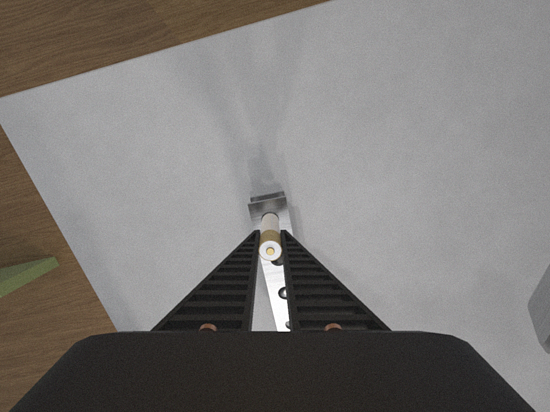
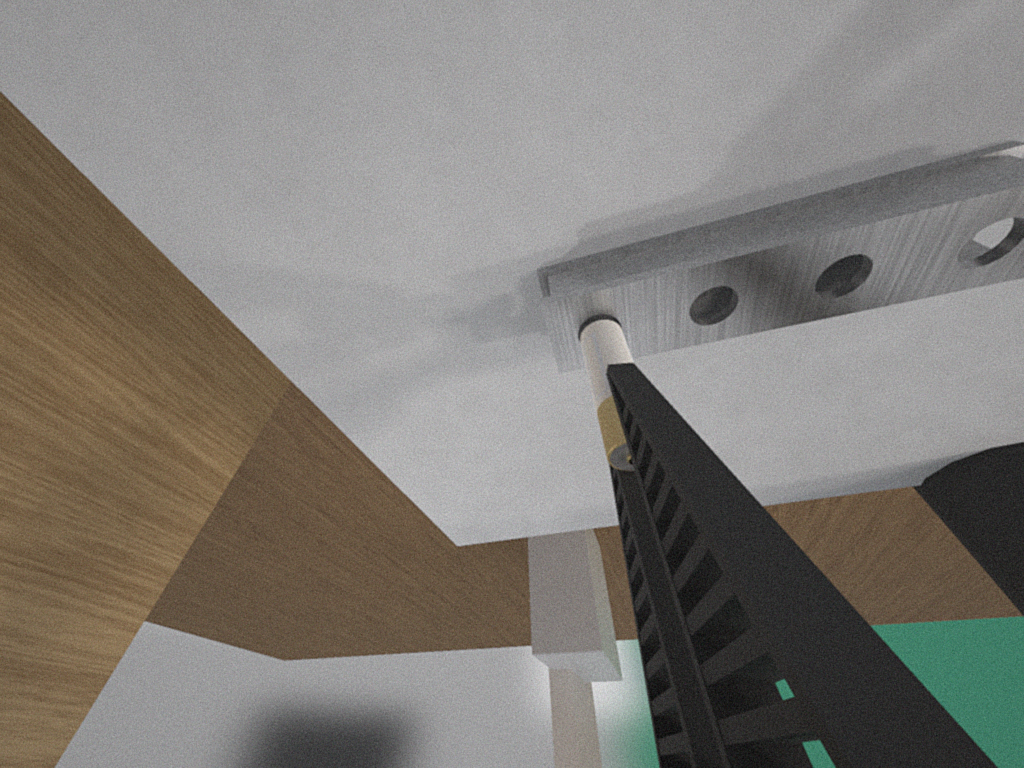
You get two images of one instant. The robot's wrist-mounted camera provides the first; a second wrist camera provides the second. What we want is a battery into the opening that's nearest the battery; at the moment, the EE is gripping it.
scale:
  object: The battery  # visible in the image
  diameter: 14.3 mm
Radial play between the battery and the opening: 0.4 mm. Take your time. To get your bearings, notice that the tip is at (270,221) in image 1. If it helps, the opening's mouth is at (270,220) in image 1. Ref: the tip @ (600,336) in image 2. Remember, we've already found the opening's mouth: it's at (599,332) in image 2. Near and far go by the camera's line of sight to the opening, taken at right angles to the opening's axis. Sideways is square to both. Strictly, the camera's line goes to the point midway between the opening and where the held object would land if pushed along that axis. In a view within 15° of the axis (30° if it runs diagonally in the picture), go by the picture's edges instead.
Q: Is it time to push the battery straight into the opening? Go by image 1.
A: Yes. It's lined up and straight, so guide it straight in.
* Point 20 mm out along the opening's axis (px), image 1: (270,229)
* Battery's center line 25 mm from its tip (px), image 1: (270,233)
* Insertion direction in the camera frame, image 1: [0.00, -0.27, 0.96]
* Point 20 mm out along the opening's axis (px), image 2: (610,370)
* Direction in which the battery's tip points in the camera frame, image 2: [0.02, -0.69, 0.72]
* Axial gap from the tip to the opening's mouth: 2.5 mm
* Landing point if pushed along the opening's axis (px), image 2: (599,332)
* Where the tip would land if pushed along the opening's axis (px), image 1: (270,220)
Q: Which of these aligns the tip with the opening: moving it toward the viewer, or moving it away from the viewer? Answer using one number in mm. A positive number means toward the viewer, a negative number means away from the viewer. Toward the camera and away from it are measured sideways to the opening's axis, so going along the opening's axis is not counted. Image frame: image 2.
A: -0.1
